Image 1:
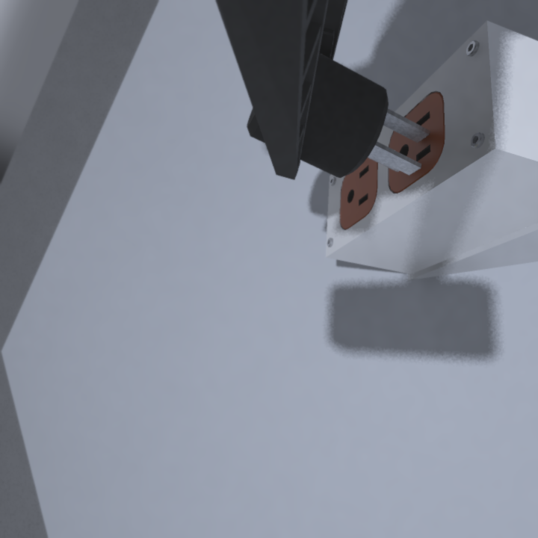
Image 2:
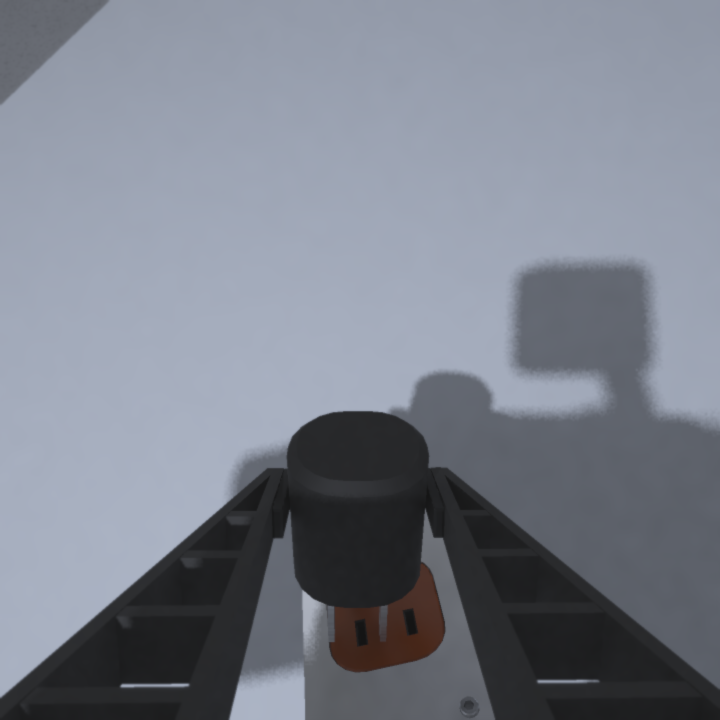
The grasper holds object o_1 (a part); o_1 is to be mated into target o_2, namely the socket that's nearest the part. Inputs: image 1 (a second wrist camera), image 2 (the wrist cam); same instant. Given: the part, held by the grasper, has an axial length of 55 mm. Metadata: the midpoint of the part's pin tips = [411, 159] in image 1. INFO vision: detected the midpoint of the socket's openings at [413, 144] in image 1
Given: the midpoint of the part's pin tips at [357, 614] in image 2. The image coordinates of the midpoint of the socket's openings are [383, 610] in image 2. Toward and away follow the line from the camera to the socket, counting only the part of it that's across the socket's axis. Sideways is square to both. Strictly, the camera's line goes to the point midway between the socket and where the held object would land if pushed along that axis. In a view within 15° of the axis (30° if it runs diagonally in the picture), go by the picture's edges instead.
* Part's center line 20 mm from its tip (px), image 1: [360, 134]
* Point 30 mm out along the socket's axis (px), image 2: [360, 528]
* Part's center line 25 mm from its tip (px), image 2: [357, 544]
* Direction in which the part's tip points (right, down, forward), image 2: [-0.01, 0.86, 0.50]
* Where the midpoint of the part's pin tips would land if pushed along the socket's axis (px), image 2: [358, 617]
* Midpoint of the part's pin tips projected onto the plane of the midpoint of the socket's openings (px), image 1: [414, 160]
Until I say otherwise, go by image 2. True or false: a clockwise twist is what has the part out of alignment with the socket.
True
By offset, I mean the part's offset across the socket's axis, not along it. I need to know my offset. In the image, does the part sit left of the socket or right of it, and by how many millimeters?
Left of it, 6.8 mm
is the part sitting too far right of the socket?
no
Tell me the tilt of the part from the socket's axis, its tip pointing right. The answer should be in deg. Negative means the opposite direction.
-12
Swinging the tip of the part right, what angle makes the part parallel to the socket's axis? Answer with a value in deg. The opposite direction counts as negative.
12
